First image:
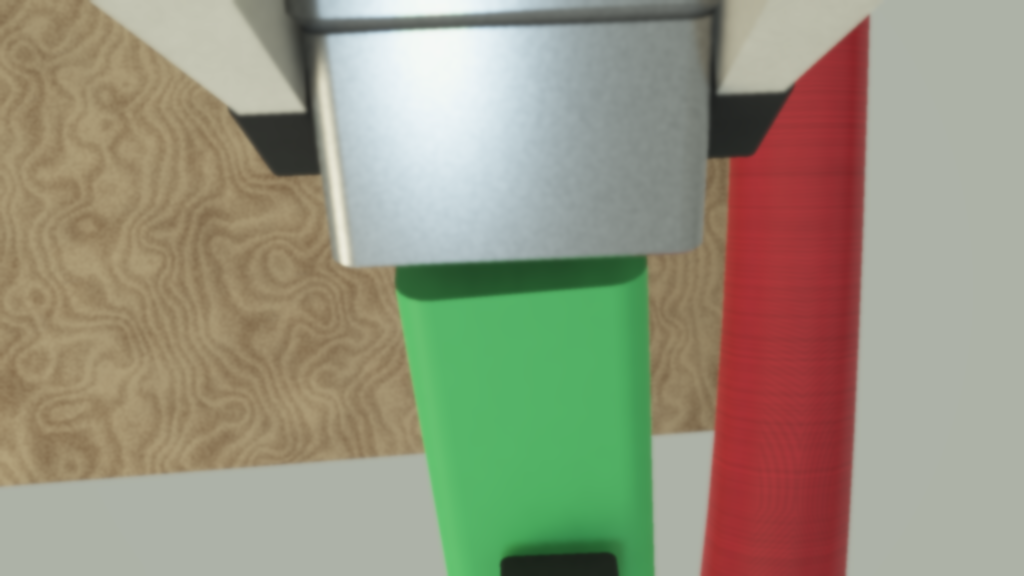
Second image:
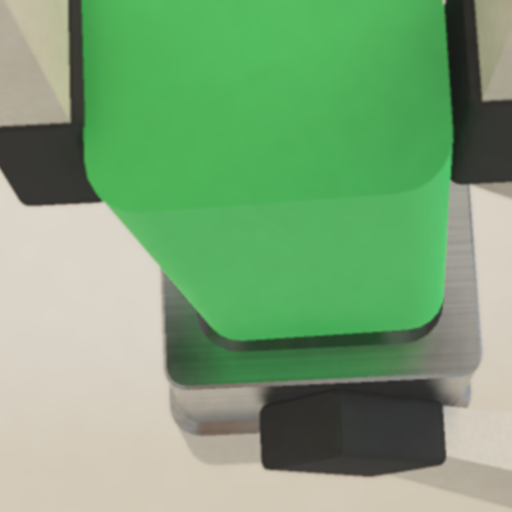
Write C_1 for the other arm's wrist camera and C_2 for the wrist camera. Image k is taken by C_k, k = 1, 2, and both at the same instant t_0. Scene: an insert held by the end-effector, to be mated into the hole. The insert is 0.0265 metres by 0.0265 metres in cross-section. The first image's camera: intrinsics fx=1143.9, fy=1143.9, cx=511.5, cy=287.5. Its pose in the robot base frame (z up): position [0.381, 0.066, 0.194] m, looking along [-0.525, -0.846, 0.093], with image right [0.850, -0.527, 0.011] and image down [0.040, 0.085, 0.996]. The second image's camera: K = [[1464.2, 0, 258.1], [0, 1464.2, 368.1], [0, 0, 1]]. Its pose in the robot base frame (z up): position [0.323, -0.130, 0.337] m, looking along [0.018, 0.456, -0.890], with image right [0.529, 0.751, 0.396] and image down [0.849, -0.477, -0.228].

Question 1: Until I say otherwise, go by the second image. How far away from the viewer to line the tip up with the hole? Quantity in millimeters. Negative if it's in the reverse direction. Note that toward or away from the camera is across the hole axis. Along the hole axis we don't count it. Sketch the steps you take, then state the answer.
The second image: tip at [318, 217], hole at [315, 228]
The first image: tip at [518, 224], hole at [514, 182]
Let g be the gap along the axis, d the offset away from the second image's camera, and s the offset to the right in the second image
s ≈ 0.3 mm
In the second image it looks 1.2 mm out along the axis: 0.29 g + 0.96 d = 1.2
In the first image it looks 4.6 mm out along the axis: 0.9 g + 0.04 d + 0.42 s = 4.6
Solving: g = 5.0 mm, d = -0.3 mm
Answer: 0.3
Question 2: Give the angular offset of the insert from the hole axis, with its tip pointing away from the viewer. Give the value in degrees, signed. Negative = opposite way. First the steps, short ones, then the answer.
Tip at [318, 217]
50 mm back along its center line: [270, 60]
If it were straight, that would be at [325, 25]
The difference has a component of 35.1 px toward the viewer
At about 12.09 px/mm, that's 35.1 / 12.09 = 2.9 mm
Its back end leans asin(2.9 / 50) = 3° that way, so its tip points away from the viewer
Answer: 3
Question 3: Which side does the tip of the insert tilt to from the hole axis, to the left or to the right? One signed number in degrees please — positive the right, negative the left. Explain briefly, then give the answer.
Tip at [318, 217]
50 mm back along its center line: [270, 60]
If it were straight, that would be at [325, 25]
The difference has a component of 53.0 px to the left
At about 12.9 px/mm, that's 53.0 / 12.9 = 4.1 mm
Its back end leans asin(4.1 / 50) = 5° that way, so its tip points to the right
Answer: 5
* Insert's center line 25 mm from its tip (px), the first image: [535, 394]
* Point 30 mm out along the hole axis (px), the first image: [523, 405]
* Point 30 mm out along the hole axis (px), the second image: [318, 136]
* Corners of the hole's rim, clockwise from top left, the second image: [189, 119], [429, 106], [446, 341], [198, 353]
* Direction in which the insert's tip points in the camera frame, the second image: [0.11, 0.14, 0.98]
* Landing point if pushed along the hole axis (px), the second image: [317, 230]
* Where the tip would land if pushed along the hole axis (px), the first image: [516, 182]
